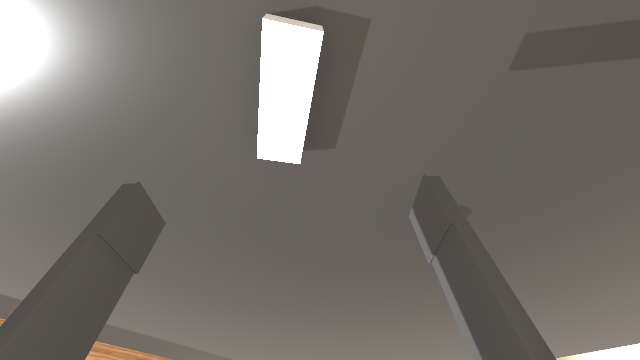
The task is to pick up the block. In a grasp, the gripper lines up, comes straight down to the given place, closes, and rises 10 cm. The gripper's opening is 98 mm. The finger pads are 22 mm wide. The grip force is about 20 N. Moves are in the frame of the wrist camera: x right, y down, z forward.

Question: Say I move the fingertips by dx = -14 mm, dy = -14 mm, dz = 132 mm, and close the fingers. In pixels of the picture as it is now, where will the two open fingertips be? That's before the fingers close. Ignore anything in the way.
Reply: (237, 173) and (344, 171)

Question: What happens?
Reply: The fingers miss it, and close on air.

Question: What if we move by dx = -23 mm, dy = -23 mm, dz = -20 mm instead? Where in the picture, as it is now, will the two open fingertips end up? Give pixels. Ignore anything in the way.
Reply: (29, 131) and (362, 124)

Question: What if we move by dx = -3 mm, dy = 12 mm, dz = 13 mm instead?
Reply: (167, 228) and (395, 221)
